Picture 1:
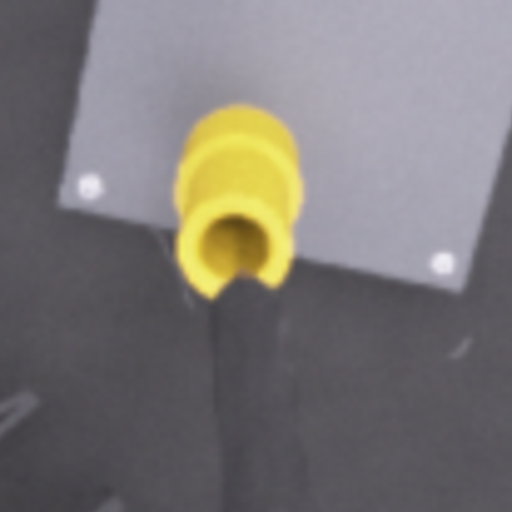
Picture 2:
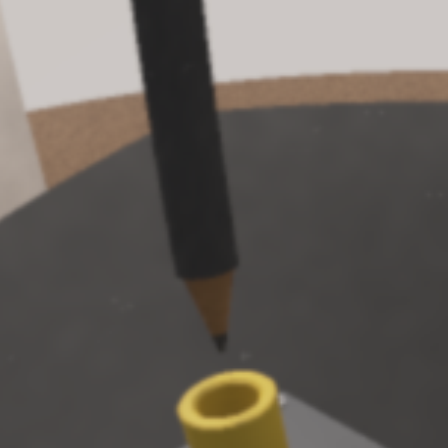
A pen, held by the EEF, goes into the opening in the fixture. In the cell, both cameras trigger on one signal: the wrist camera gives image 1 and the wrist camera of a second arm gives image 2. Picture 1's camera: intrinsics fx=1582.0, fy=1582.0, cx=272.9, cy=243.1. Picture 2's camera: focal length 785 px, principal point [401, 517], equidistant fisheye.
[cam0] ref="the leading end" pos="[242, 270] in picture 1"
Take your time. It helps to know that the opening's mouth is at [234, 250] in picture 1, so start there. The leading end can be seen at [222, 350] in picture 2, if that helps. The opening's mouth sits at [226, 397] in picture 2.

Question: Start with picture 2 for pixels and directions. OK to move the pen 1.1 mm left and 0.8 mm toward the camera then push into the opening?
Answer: Not yet. Swing the pen's rear end 2.5 deg left and 2.0 deg toward the camera, pivoting on its leading end. Then make that move, and guide it straight in.
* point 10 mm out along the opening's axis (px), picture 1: [233, 272]
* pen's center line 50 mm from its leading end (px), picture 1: [257, 413]
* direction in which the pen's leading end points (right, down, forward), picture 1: [-0.06, -0.34, 0.94]
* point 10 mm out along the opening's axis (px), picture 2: [215, 349]
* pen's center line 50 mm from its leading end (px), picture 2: [175, 62]
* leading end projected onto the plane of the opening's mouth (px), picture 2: [232, 393]
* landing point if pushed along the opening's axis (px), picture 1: [243, 250]

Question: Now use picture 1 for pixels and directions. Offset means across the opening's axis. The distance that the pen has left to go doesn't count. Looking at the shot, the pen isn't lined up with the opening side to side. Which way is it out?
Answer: Right
